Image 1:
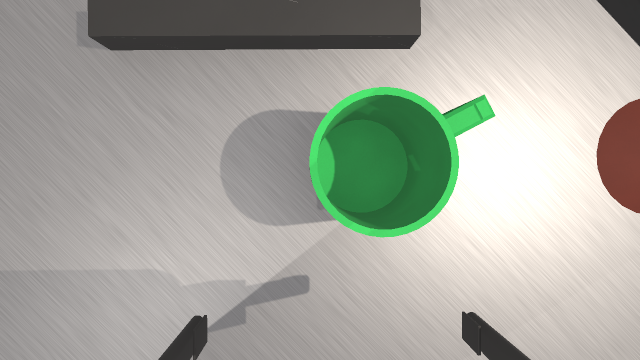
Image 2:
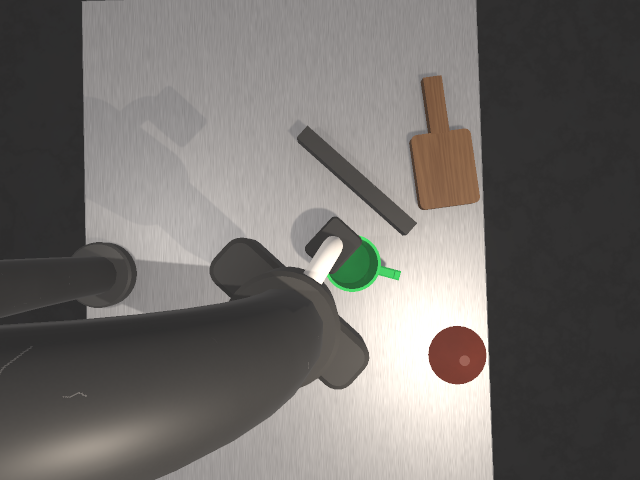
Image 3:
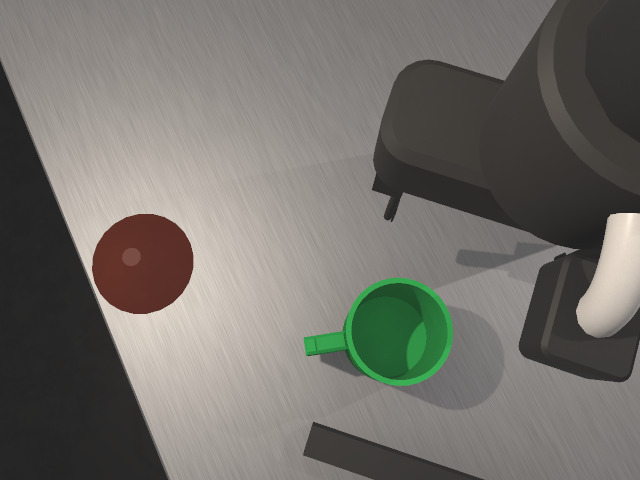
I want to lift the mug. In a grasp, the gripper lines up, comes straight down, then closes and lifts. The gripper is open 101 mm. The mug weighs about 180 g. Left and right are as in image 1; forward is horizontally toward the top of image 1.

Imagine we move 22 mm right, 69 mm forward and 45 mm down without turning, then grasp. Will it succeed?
Yes.
